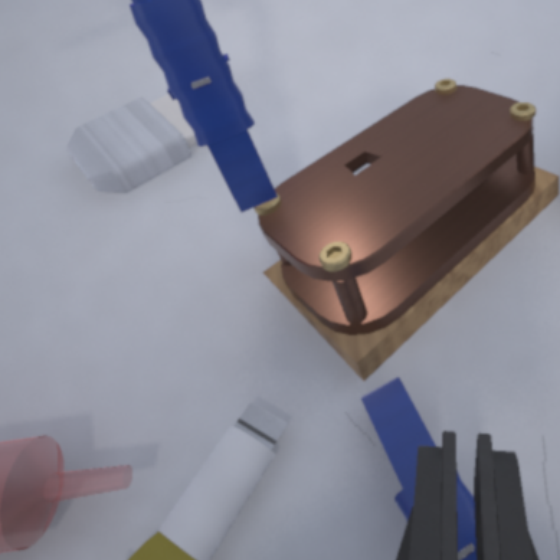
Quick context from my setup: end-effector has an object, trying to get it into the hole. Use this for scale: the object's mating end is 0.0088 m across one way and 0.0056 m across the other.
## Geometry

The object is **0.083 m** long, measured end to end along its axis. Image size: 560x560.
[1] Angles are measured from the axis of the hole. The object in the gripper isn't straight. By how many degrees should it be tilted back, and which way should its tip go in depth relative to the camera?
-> 5.9°, tip away from the camera
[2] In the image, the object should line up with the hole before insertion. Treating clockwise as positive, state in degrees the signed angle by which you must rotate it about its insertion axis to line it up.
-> -20.1°
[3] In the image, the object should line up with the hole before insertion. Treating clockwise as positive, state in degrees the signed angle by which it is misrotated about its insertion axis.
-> +20.1°
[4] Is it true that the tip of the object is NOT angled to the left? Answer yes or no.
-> yes
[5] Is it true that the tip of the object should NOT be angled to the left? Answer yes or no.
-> no
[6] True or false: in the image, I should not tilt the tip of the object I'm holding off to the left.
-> False
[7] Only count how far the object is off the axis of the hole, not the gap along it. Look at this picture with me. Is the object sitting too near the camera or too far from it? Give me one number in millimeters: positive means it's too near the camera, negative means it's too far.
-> +6 mm
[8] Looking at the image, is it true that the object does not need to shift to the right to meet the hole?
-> No
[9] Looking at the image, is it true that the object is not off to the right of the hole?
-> Yes
